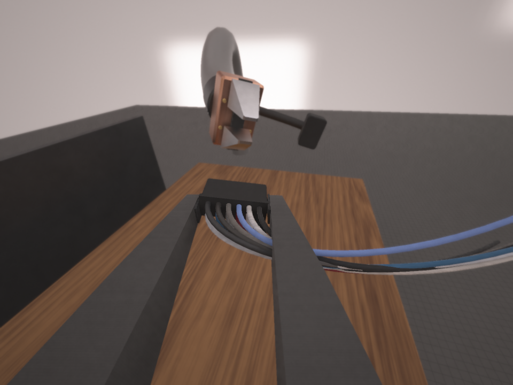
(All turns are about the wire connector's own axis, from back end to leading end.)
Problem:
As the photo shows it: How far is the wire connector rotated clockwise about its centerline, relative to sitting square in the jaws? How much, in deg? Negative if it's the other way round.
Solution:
7

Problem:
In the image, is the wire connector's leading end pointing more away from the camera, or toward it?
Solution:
away

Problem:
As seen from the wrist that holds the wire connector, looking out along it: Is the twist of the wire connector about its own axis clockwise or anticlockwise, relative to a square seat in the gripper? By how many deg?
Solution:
clockwise, 7°

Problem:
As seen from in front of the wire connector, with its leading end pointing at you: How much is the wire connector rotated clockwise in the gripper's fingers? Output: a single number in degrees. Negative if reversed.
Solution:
-7
